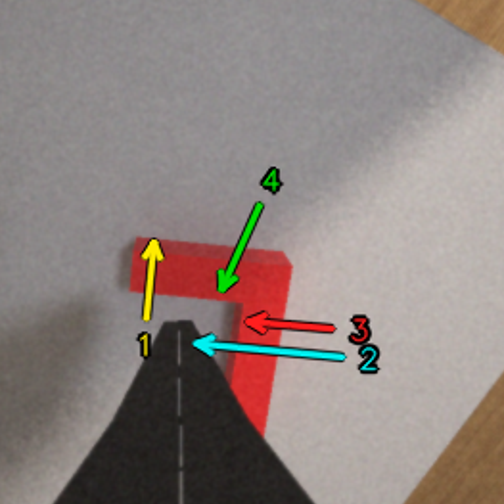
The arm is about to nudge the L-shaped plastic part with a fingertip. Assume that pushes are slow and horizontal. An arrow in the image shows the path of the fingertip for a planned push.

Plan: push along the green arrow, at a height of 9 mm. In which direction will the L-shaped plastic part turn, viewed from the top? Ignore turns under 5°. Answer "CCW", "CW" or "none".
CCW
